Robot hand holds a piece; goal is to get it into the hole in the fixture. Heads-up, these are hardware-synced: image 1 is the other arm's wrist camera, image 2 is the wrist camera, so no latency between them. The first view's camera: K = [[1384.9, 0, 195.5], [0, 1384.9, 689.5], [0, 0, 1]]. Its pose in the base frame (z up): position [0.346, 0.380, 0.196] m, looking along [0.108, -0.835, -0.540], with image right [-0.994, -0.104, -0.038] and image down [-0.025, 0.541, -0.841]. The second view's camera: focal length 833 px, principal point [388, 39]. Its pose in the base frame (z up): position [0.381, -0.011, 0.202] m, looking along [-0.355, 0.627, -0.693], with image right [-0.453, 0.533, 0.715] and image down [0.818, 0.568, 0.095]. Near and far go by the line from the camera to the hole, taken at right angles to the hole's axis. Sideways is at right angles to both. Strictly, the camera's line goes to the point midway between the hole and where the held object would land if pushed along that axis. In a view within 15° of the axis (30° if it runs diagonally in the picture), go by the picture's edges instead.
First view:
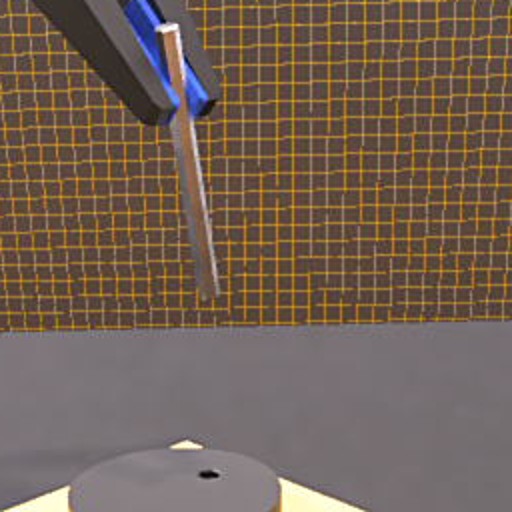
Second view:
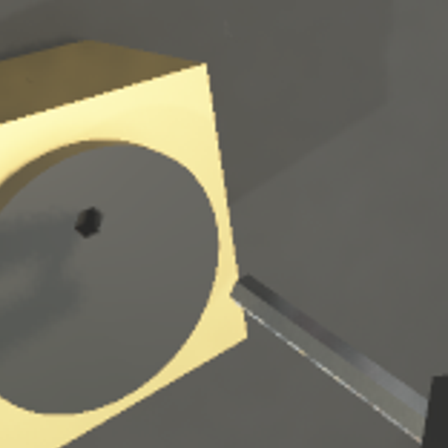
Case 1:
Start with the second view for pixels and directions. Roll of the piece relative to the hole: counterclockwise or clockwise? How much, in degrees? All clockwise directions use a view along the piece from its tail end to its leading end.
Unclear from this view: probably between 27° clockwise and 3° counterclockwise. A closer look or another angle would help.
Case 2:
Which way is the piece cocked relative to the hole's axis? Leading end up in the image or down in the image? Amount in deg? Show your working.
Leading end at [241, 288]
30 mm back along its center line: [387, 394]
If it were straight, that would be at [383, 360]
The difference has a component of 28.5 px down in the image
At about 8.46 px/mm, that's 28.5 / 8.46 = 3.4 mm
Its tail end leans asin(3.4 / 30) = 7° that way, so its leading end points up in the image
Final answer: 7° up
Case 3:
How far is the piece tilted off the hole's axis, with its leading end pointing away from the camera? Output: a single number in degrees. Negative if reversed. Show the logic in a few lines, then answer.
If it were straight, the piece would be seen about 42° from end-on
It's seen about 50° from end-on
Its tail end leans 50 - 42 = 8° farther from the camera, so its leading end points closer to the camera
Final answer: -8
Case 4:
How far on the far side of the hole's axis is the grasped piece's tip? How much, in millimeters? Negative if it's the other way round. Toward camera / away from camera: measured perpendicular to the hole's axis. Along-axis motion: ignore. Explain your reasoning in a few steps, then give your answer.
The second view: leading end at [241, 288], hole at [90, 222]
The first view: leading end at [209, 296], hole at [209, 473]
Let g be the gap along the axis, d the offset away from the second view's camera, and s the offset downward in the second view
s ≈ -1.7 mm
In the second view it looks 24.0 mm out along the axis: 0.52 g + 0.86 d + 0.01 s = 24.0
In the first view it looks 38.7 mm out along the axis: 0.91 g - 0.4 d + 0.03 s = 38.7
Solving: g = 43.3 mm, d = 1.7 mm
Final answer: 1.7
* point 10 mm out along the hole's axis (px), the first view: [207, 434]
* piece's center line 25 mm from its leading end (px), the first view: [191, 185]
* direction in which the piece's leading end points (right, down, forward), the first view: [0.16, 0.75, 0.64]
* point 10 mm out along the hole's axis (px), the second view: [116, 236]
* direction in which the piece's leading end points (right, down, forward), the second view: [-0.73, -0.26, 0.63]
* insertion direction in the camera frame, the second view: [-0.71, -0.09, 0.69]
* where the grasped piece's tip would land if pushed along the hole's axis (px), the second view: [103, 218]
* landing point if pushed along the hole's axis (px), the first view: [215, 477]
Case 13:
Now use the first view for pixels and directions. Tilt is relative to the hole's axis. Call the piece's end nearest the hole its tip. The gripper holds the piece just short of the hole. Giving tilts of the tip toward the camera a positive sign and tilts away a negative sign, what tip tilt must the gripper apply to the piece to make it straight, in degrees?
+7°
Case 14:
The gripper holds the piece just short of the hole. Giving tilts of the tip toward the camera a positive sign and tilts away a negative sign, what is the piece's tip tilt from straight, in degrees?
-7°
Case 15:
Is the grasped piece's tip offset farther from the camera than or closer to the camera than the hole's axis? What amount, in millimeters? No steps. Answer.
2.1 mm closer
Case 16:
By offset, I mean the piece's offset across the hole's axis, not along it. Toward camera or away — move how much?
2.1 mm away from the camera.
